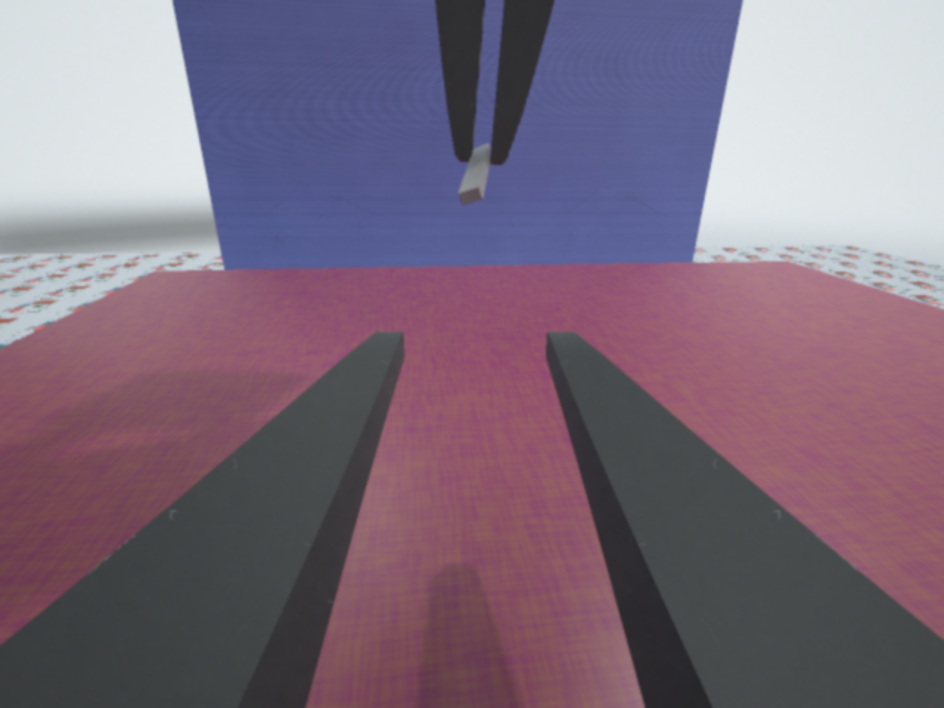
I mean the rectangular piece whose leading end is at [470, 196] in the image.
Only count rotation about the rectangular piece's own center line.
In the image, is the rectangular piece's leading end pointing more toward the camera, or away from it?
Toward

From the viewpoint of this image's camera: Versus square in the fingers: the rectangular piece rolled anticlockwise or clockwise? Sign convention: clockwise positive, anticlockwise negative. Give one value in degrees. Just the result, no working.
-24

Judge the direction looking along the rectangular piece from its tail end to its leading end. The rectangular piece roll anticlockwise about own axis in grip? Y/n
No

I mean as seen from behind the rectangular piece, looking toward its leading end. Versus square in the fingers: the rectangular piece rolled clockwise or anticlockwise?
Clockwise
